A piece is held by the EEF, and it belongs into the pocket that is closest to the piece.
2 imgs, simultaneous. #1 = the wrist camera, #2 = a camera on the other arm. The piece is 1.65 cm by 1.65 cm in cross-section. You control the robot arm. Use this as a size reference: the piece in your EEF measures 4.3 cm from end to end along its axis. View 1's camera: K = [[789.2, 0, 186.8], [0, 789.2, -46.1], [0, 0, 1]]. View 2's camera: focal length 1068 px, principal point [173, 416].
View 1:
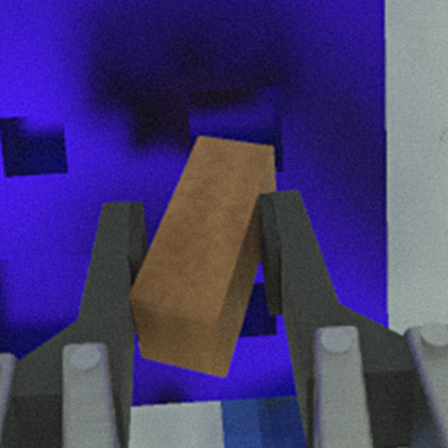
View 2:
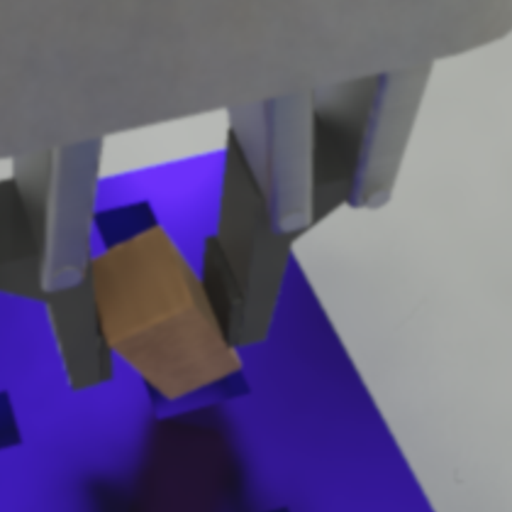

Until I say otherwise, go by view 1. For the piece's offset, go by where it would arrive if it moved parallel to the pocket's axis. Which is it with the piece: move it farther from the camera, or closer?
Move it closer to the camera, 3.2 mm.
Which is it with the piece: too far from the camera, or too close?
Too far from the camera, 3.2 mm.
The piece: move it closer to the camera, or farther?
Closer
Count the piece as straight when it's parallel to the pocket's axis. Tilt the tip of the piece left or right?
Left
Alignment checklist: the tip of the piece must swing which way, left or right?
left
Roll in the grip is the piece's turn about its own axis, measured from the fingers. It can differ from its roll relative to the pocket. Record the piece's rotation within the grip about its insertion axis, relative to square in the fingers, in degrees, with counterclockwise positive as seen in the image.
+3°
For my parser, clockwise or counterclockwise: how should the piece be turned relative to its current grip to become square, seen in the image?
clockwise
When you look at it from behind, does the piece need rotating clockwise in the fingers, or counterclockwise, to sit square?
clockwise
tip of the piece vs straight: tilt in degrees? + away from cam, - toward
-16°
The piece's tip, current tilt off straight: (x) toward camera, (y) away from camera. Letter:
x
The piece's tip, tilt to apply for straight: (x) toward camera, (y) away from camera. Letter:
y
